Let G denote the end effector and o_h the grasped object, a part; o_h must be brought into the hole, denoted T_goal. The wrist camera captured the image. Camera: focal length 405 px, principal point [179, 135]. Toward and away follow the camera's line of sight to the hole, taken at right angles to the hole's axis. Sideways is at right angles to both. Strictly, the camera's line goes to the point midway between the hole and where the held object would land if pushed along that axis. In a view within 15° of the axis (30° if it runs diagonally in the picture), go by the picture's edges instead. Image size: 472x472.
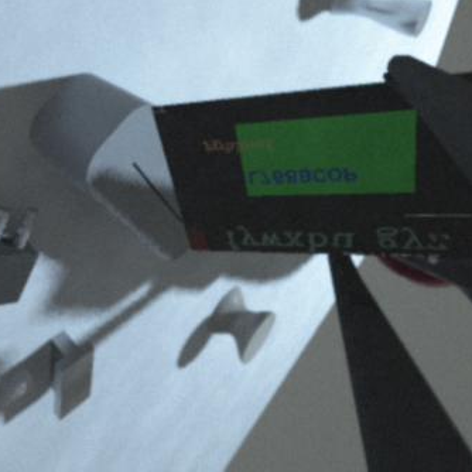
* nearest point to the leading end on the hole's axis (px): [198, 222]
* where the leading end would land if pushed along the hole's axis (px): [131, 158]
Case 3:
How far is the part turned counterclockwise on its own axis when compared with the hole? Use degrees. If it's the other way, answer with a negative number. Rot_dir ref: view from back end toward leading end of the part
-29
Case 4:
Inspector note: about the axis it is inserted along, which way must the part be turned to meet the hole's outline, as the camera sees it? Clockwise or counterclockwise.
counterclockwise
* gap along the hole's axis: 20.0 mm
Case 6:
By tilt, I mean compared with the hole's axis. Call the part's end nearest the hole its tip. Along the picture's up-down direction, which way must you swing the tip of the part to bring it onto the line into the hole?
Upward
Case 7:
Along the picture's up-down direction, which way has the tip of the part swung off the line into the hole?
Downward
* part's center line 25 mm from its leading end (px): [251, 181]
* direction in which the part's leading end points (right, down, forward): [-0.93, 0.07, 0.35]
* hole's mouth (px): [160, 196]
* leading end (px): [172, 184]
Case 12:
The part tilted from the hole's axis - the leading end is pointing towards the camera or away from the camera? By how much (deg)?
5 degrees towards
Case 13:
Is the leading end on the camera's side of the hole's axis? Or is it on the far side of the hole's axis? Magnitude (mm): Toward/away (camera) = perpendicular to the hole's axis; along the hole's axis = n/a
29.2 mm to the camera's side
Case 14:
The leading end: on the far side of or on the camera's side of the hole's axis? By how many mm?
29.2 mm to the camera's side
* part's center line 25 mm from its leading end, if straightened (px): [236, 225]
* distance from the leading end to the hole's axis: 29.8 mm
